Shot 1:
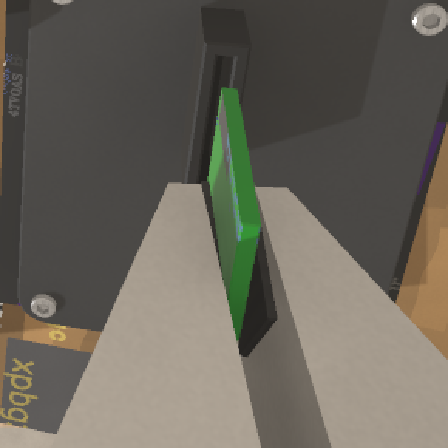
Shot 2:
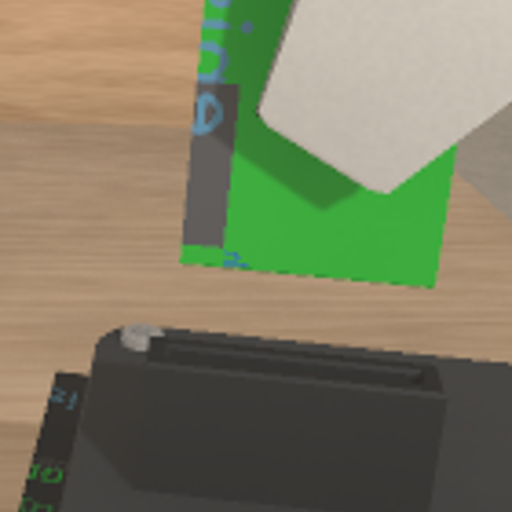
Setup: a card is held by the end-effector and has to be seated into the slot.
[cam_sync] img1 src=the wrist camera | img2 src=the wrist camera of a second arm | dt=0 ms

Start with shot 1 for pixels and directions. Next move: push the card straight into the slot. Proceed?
Yes. It's lined up and straight, so slide it straight in.
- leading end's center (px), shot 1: (218, 159)
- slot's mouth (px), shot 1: (215, 126)
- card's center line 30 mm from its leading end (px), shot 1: (233, 299)
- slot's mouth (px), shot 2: (294, 363)
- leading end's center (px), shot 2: (306, 272)
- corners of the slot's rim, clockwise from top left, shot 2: (170, 345), (419, 371), (422, 382), (169, 355)
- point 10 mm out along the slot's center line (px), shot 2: (306, 268)
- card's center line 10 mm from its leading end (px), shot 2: (318, 173)
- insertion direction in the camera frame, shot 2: [-0.08, 0.94, 0.32]
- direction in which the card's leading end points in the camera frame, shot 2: [-0.07, 0.94, 0.32]
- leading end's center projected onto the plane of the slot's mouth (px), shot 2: (294, 364)
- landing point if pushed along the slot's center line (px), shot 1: (214, 126)
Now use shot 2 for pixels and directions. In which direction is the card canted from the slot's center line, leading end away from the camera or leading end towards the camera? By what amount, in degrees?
0 degrees
